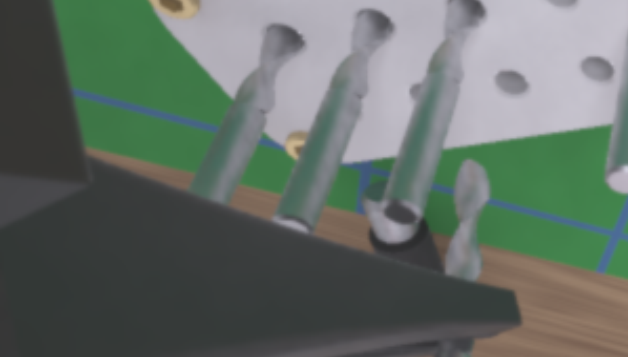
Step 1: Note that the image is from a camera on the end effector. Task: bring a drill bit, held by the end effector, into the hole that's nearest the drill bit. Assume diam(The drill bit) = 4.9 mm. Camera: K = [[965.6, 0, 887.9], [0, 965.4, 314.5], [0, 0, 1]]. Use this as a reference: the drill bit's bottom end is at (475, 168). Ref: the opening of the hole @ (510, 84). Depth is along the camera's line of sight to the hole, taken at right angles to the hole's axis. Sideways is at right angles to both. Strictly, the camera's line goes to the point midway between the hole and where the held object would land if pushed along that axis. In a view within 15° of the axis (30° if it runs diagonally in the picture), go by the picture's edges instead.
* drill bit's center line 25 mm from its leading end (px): (457, 318)
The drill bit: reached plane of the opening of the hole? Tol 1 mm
no
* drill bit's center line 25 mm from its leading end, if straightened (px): (439, 301)
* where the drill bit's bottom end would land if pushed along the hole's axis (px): (500, 74)
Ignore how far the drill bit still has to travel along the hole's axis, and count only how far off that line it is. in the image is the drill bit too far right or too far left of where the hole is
too far left
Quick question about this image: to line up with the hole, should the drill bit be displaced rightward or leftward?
It should be displaced rightward.
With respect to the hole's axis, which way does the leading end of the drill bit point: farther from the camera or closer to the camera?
closer
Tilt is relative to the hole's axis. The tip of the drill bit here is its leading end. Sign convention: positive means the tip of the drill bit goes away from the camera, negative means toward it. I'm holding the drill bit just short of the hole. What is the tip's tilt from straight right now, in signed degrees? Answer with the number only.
-9
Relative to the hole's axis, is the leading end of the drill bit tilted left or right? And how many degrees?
left, 7°
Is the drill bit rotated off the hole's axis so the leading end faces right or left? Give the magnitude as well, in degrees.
left, 7°
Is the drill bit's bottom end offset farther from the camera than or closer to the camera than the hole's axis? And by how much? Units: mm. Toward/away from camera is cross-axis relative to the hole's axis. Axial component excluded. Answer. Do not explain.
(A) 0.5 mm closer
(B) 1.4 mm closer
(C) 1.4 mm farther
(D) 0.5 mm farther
B
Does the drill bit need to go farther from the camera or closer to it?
Farther from the camera, by 1.4 mm.
